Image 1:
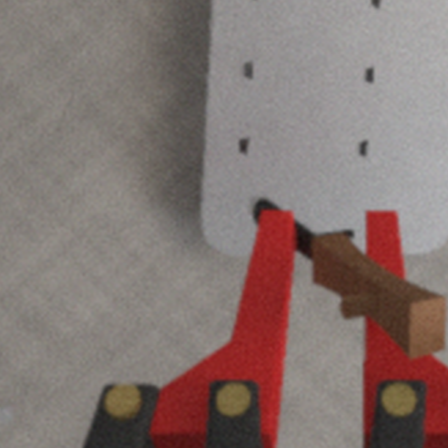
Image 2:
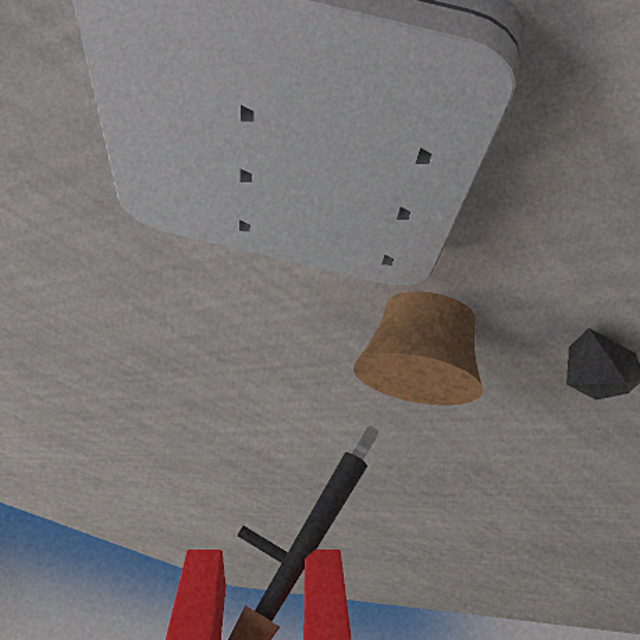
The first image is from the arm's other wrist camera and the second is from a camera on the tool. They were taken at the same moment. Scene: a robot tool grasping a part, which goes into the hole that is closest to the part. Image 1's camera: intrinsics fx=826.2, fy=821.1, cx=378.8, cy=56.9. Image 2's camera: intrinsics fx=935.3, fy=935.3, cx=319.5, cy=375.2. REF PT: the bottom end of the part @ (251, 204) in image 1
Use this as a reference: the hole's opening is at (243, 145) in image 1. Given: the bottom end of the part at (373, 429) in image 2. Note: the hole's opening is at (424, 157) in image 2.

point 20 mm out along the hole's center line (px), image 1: (248, 169)
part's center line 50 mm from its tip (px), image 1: (379, 293)
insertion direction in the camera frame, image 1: [-0.21, -0.18, 0.96]
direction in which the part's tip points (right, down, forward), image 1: [-0.51, -0.11, 0.85]
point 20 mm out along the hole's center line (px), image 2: (403, 257)
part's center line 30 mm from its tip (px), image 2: (274, 597)
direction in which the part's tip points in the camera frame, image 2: [0.51, -0.82, 0.26]
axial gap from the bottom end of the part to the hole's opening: 50 mm
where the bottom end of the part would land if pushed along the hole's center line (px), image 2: (428, 166)
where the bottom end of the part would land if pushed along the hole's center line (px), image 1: (239, 137)
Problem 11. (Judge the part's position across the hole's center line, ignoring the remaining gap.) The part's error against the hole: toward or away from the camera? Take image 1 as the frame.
Toward
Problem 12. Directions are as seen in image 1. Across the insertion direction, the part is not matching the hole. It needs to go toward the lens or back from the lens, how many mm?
Back from the lens, 2 mm.
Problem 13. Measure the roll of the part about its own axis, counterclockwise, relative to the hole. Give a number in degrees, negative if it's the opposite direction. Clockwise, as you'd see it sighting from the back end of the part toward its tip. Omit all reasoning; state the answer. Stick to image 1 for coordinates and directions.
1.6
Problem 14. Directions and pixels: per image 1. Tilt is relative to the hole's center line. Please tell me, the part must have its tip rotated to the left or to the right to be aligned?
To the right.
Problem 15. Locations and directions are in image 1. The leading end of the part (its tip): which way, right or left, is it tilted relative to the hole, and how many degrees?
Left, 18.5°
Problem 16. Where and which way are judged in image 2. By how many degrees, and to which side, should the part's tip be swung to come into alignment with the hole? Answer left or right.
18.3 degrees, left
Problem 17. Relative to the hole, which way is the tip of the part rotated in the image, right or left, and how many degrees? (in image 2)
Right, 18.3 degrees
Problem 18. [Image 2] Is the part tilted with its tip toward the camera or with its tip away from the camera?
It's tilted 3.0° with its tip toward the camera.
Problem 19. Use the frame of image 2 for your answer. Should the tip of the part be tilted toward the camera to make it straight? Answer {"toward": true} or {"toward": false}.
{"toward": false}
